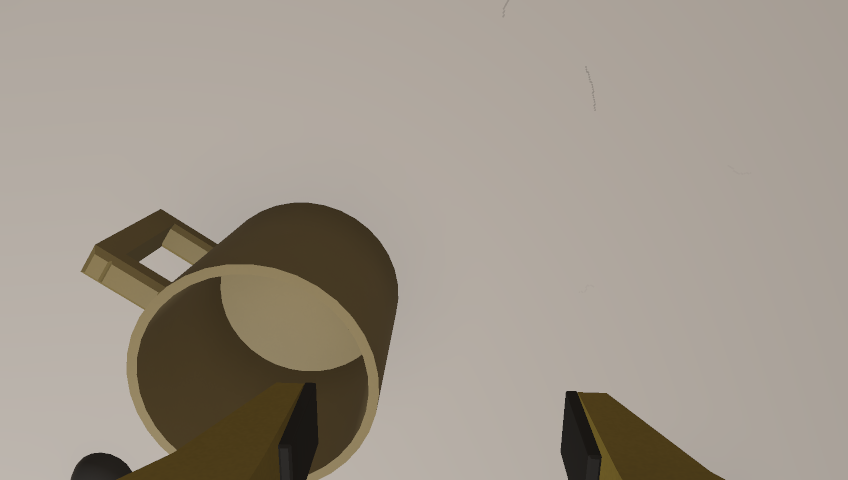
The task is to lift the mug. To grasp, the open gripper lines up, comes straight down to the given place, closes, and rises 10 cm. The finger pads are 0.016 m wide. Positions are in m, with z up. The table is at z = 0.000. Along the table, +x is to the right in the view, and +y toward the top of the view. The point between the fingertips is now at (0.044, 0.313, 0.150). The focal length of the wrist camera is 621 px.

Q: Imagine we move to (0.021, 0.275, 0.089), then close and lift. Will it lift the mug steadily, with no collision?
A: No

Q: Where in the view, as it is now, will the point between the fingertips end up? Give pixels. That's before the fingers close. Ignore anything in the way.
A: (373, 411)

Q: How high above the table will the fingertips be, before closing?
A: 0.089 m

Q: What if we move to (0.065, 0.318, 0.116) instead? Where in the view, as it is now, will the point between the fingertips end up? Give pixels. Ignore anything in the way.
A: (519, 332)

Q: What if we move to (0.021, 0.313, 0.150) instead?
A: (337, 415)

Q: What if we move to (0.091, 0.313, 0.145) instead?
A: (653, 411)

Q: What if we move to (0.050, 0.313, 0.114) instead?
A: (465, 345)

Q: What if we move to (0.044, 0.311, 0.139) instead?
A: (439, 399)

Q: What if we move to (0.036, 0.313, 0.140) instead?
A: (407, 393)

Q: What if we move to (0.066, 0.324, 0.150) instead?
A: (545, 371)
